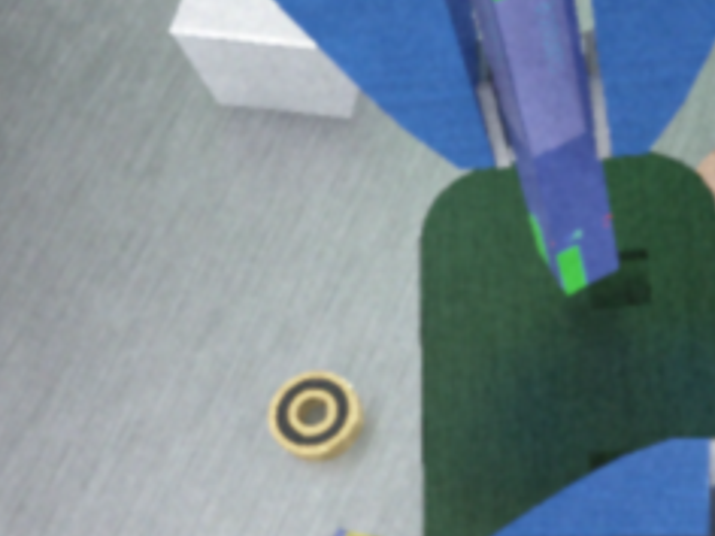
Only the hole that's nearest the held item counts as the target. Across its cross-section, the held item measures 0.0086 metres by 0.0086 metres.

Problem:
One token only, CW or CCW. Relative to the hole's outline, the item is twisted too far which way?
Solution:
CCW
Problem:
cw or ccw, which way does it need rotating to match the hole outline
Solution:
cw
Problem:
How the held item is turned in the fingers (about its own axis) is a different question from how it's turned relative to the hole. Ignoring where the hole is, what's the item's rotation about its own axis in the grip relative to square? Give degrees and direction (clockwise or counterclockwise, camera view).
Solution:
25° counterclockwise
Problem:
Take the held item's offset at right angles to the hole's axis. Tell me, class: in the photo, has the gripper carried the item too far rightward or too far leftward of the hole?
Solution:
It has carried it too far leftward.
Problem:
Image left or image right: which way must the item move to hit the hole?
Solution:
Image right
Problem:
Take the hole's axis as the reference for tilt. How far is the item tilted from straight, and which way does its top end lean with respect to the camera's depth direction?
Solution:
4 degrees, top end away from the camera
